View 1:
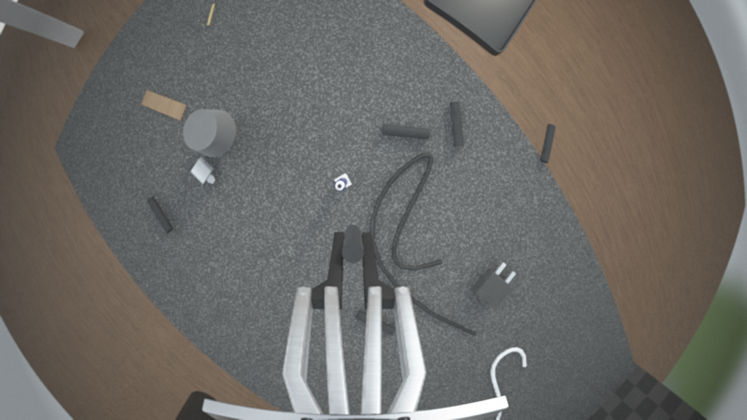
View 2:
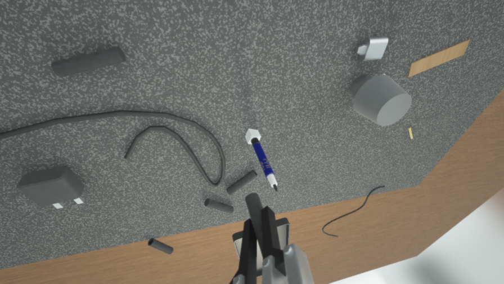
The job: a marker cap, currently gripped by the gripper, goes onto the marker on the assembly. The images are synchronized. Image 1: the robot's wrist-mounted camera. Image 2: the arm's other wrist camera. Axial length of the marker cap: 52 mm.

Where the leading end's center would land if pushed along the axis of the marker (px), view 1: [352, 228]
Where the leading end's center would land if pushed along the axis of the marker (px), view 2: [247, 185]
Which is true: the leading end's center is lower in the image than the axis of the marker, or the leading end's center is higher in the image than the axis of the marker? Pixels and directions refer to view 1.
Lower
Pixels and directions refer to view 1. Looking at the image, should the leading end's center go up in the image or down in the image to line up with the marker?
Up
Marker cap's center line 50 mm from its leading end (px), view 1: [352, 252]
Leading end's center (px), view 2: [251, 197]
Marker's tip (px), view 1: [339, 186]
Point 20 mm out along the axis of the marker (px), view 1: [337, 188]
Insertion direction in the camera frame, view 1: [-0.07, -0.15, 0.99]
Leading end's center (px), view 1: [352, 232]
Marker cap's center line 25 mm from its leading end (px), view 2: [260, 223]
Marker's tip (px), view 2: [277, 191]
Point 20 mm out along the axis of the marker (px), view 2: [284, 208]
